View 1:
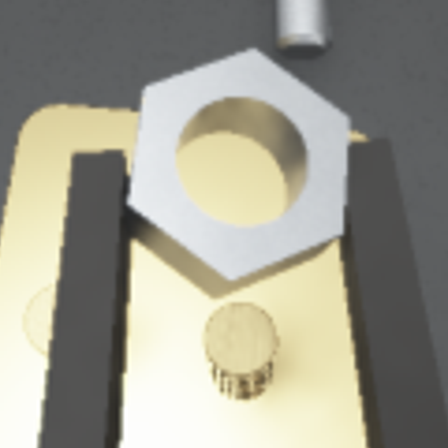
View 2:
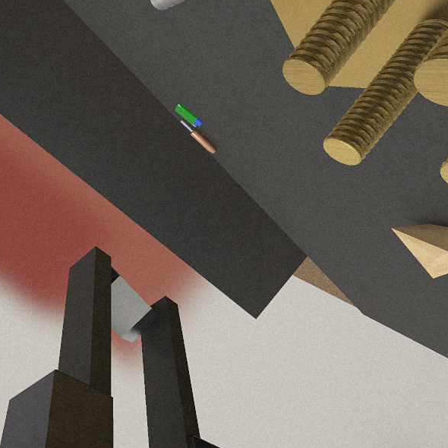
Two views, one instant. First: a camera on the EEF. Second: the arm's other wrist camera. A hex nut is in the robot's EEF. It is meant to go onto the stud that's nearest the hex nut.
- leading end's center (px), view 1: (225, 191)
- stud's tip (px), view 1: (240, 338)
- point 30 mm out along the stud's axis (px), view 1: (239, 312)
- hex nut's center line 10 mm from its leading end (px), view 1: (237, 168)
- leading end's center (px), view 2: (131, 286)
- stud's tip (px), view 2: (302, 78)
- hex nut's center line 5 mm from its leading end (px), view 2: (121, 296)
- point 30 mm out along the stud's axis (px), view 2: (243, 154)
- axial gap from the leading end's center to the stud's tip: 87.5 mm
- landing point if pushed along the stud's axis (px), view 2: (291, 82)
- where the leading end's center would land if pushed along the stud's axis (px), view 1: (233, 310)
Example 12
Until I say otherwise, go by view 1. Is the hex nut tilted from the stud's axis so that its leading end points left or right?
left
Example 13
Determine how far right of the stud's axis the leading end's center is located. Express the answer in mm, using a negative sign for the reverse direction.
-1.4
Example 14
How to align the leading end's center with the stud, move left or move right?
right
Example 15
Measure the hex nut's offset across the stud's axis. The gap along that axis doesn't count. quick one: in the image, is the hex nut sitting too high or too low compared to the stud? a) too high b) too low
a
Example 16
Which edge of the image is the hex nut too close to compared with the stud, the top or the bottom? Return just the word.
top
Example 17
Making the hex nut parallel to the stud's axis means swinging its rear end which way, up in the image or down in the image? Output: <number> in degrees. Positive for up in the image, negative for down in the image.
0
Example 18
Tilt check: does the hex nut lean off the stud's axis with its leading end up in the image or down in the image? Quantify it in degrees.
0°
